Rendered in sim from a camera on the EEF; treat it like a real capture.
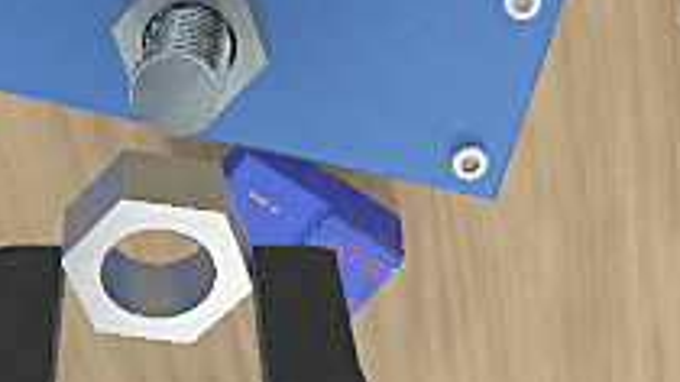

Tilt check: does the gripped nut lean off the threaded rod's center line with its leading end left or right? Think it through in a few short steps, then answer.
Leading end at (158, 220)
10 mm back along its center line: (158, 285)
If it were straight, that would be at (143, 276)
The difference has a component of 16.5 px right
At about 10.86 px/mm, that's 16.5 / 10.86 = 1.5 mm
Its rear end leans asin(1.5 / 10) = 9° that way, so its leading end points left
Answer: Left

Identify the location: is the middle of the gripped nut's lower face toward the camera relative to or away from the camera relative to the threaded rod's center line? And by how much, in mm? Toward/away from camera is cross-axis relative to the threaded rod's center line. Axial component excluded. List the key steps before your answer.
Leading end at (158, 220), threaded rod at (175, 96)
Gap along the axis ≈ 11.4 mm
Pushed straight on, it lands at (172, 165)
Its miss has a component of 68.1 px away from the camera
Scale that way ≈ 8.36 px/mm
Offset = 68.1 / 8.36 = 8.1 mm
Answer: 8.1 mm away

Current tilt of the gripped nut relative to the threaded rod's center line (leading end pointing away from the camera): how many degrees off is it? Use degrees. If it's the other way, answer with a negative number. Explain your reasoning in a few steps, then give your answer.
Leading end at (158, 220)
10 mm back along its center line: (158, 285)
If it were straight, that would be at (143, 276)
The difference has a component of 5.6 px away from the camera
At about 8.88 px/mm, that's 5.6 / 8.88 = 0.6 mm
Its rear end leans asin(0.6 / 10) = 3° that way, so its leading end points toward the camera
Answer: -3
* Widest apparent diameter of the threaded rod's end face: 92 px
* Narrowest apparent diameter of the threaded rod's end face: 82 px
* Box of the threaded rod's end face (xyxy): [129, 54, 220, 136]
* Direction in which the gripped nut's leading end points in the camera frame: [0.00, -0.53, 0.85]
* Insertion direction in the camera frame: [0.14, -0.44, 0.89]
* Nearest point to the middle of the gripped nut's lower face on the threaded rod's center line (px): (160, 146)
